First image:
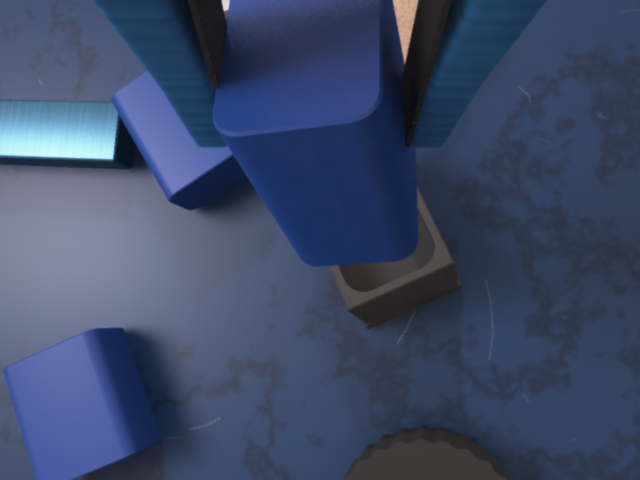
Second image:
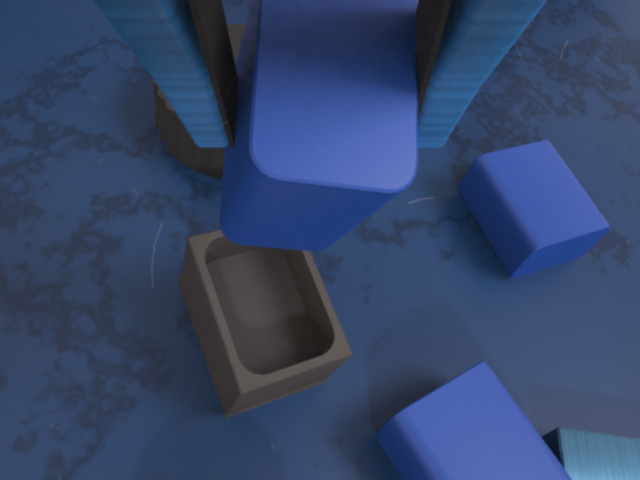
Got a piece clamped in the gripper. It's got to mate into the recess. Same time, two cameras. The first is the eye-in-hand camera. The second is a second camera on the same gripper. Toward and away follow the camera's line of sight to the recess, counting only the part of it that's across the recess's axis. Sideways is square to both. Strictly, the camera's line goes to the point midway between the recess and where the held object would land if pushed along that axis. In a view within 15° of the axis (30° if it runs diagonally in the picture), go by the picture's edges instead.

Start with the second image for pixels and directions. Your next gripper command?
Tilt the piece's rear end 5° to the left and 12° away from the viewer, pivoting on its leading end. Roll it 21° anticlockwise, as seen from its rear end. Shift the piece 8.5 mm to the right and 6.1 mm toward the viewer. Then slide it straight in.
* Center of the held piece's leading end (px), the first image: [358, 182]
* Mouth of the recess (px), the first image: [368, 216]
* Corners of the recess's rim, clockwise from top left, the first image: [300, 176], [384, 136], [442, 258], [352, 299]
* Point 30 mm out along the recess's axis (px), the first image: [346, 178]
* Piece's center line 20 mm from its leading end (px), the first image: [333, 115]
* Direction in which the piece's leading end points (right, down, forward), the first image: [0.24, 0.44, 0.86]
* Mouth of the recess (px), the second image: [269, 295]
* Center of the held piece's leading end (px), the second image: [282, 160]
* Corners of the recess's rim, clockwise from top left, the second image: [198, 242], [289, 219], [341, 348], [246, 381]
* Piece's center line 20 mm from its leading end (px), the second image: [306, 118]
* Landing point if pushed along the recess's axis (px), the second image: [247, 262]
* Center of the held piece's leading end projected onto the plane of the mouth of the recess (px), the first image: [392, 245]

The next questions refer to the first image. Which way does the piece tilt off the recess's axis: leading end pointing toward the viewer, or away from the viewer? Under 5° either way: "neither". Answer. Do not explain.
Toward

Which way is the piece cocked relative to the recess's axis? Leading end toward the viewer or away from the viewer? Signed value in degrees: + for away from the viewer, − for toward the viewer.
-12

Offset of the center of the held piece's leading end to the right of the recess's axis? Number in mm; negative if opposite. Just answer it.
1.7
